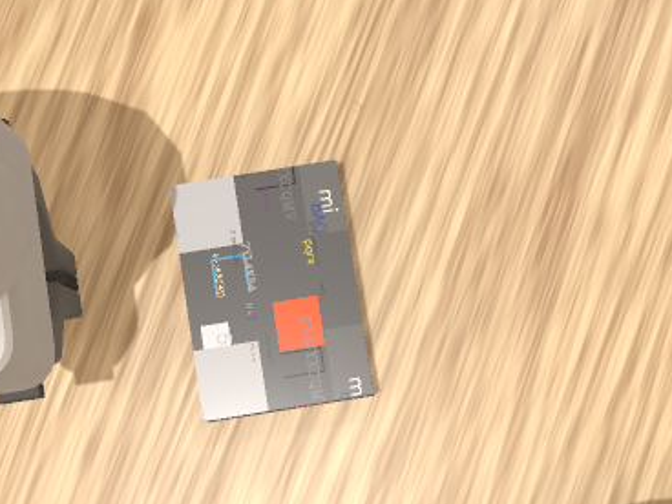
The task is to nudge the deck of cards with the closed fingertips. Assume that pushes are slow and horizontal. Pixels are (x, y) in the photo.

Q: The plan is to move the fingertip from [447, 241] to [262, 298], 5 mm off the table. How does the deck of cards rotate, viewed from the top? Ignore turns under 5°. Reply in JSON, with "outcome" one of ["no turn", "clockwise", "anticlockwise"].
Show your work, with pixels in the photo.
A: In the photo, it goes mostly left.
The center of mass is at [272, 291].
The push's line passes through the center of mass.
Pushing left, through the center of mass, slides it with almost no turn.
Answer: {"outcome": "no turn"}
